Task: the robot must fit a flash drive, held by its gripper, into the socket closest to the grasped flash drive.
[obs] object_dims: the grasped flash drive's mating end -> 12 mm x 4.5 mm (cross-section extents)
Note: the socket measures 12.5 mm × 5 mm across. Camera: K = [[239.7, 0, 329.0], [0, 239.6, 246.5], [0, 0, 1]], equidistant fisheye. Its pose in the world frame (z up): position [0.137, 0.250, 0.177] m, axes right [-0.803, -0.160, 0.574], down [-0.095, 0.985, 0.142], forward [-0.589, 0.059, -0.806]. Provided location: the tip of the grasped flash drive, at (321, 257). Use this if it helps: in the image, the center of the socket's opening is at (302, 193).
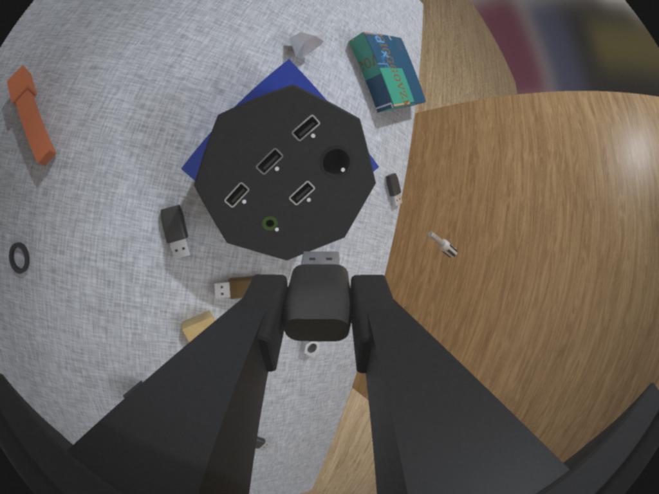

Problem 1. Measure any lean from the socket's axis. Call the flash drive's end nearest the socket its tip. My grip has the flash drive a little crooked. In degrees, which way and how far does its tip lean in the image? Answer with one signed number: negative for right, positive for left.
-11°
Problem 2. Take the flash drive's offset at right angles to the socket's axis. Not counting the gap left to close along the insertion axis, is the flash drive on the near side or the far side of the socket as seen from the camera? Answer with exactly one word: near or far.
far
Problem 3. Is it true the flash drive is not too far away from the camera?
No
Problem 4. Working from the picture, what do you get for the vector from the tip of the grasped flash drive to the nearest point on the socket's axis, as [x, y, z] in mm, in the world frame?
[0.9, -4.2, 1.8]
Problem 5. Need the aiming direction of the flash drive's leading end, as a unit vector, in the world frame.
[-0.50, -0.35, -0.79]
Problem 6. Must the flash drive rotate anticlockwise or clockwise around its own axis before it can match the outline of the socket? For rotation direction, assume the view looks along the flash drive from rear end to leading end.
anticlockwise
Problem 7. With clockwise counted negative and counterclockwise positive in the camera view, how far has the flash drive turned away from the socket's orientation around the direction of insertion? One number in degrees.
-41°
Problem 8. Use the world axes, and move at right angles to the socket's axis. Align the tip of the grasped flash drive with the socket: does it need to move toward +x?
yes
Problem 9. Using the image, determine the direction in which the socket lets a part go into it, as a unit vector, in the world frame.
[-0.24, -0.43, -0.87]
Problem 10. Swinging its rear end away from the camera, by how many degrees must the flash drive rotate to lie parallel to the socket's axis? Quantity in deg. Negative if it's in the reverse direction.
12
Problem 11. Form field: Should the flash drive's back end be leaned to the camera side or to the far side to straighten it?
The back end should be leaned 12° to the far side.
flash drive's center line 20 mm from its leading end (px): (319, 290)
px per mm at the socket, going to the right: 1.9
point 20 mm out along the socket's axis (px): (308, 207)
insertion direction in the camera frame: [-0.24, -0.52, 0.82]
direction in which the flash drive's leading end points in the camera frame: [0.00, -0.41, 0.91]
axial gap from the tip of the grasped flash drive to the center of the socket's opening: 52.6 mm
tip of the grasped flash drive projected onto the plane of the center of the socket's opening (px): (300, 201)
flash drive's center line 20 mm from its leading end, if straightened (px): (336, 297)
